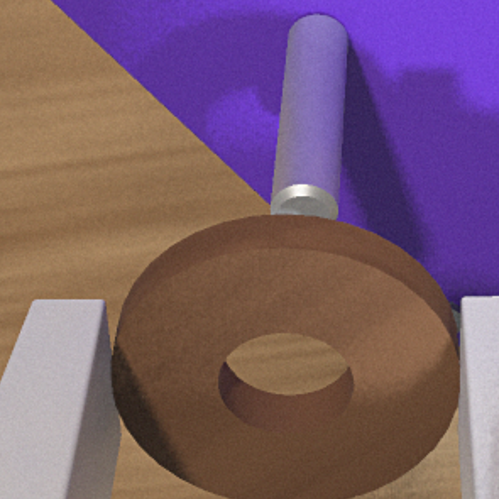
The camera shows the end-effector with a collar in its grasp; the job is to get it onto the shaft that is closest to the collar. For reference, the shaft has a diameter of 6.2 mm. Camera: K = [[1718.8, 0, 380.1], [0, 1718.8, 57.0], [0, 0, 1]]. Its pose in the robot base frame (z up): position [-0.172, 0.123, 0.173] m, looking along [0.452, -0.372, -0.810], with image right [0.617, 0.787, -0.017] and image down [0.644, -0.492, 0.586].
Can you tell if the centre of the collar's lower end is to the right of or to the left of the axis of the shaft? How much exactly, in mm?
left, 0.4 mm
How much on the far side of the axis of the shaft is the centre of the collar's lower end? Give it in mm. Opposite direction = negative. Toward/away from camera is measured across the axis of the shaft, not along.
-1.1
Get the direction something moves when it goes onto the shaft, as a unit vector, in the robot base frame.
[0.00, 0.00, -1.00]
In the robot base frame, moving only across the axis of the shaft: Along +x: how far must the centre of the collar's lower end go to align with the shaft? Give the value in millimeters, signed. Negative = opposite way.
1.1
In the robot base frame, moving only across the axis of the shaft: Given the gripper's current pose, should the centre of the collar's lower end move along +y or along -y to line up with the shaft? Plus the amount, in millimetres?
-y, 0.5 mm
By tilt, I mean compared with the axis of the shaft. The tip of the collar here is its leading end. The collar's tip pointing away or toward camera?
away
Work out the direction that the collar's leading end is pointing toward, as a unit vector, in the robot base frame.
[0.03, -0.05, -1.00]
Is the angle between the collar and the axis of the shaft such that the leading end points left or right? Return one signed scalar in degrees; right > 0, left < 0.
-1
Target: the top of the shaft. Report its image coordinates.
[303, 215]
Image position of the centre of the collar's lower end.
[288, 346]
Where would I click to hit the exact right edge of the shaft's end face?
[329, 217]
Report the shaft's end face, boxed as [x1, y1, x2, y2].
[277, 195, 329, 235]
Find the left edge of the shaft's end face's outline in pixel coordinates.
[277, 213]
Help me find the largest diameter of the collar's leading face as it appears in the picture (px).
340 px
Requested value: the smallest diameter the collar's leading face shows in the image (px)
254 px
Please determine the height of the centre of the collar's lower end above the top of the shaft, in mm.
17.4 mm
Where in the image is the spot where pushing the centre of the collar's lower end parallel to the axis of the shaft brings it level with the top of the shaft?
[299, 206]
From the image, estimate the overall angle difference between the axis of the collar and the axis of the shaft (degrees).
3 degrees
